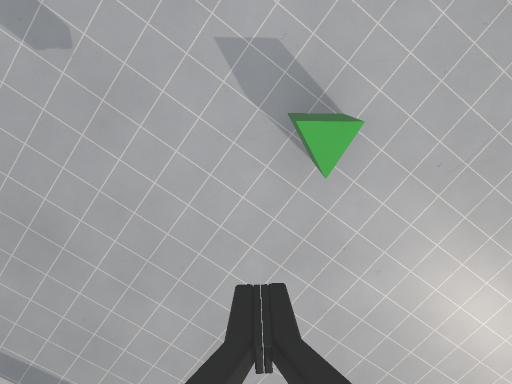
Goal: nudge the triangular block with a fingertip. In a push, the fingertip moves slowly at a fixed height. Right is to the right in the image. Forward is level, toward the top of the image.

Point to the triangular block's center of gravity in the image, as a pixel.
[320, 134]
